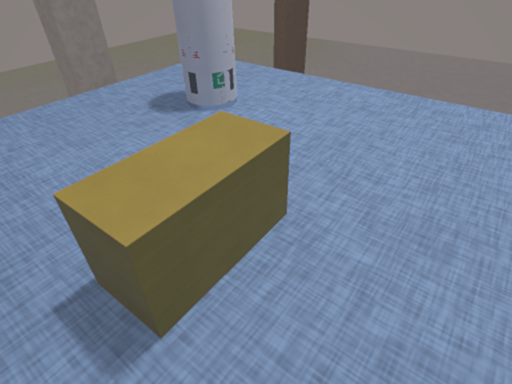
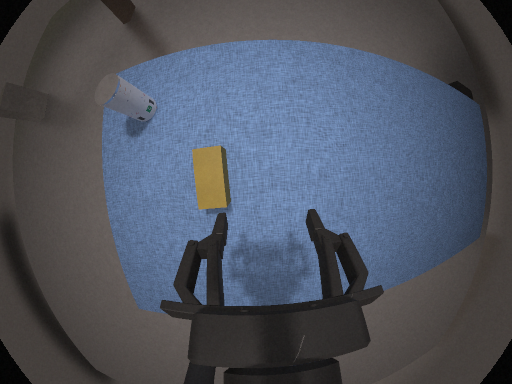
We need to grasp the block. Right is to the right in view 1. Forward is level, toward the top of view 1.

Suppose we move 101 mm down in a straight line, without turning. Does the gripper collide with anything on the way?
No.
